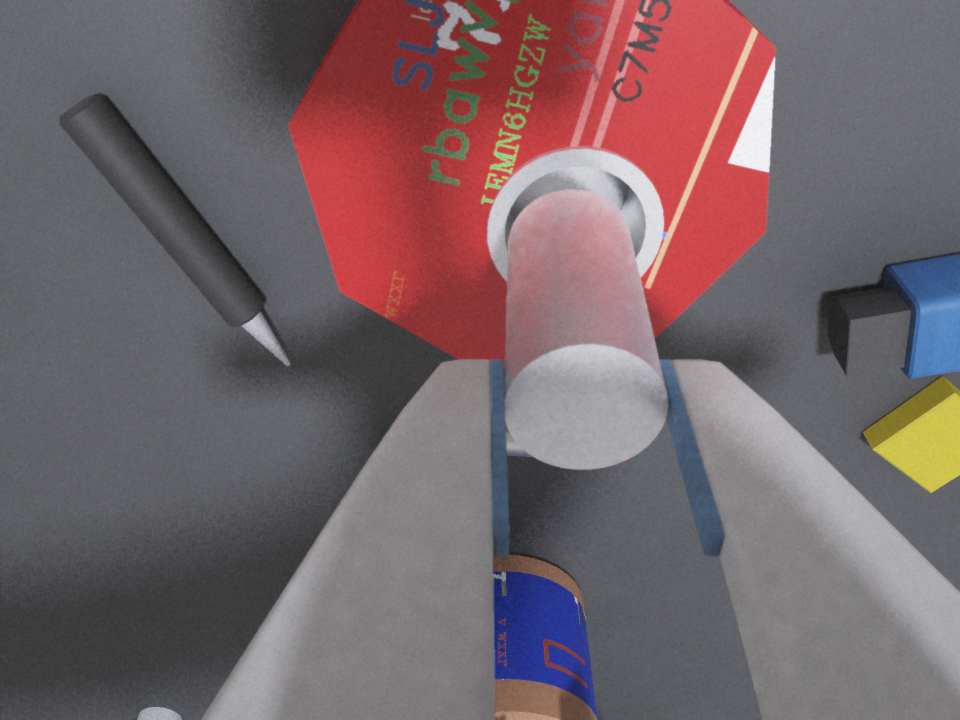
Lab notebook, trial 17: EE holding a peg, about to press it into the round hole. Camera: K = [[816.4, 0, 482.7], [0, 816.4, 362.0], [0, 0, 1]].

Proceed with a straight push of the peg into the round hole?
Not yet. Tilt the peg's back end 2° right, pivoting on its tip. Shift the peg 3.0 mm away from the camera. Then slide it straight in.
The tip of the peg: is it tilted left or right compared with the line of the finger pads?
Right
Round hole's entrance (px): [575, 233]
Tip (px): [569, 246]
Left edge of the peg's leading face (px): [509, 256]
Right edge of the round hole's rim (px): [645, 219]
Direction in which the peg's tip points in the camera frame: [0.04, -0.60, 0.80]
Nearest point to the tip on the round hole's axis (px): [579, 257]
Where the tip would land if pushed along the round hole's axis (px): [564, 221]
